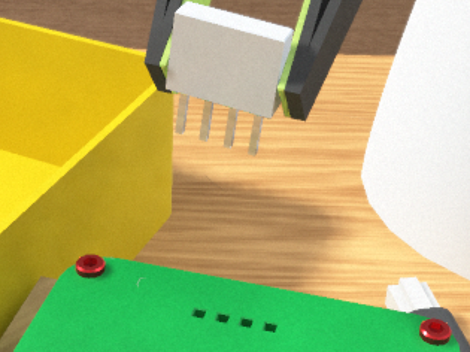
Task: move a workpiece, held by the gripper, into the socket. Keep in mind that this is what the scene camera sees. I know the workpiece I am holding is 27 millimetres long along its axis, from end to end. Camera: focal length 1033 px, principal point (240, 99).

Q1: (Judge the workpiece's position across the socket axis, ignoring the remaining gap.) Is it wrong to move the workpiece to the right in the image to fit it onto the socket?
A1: No

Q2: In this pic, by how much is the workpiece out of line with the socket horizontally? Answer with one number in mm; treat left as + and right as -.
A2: +6 mm

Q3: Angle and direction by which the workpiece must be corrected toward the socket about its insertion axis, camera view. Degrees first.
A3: 5° counterclockwise

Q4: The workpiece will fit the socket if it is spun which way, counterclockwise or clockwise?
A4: counterclockwise

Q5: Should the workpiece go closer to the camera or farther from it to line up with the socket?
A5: Closer

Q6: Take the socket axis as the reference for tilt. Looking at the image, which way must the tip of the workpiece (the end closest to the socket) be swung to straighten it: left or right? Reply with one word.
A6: right

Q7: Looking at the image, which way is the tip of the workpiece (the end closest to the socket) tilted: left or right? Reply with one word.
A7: left

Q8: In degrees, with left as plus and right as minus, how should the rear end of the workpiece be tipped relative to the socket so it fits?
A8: +5°
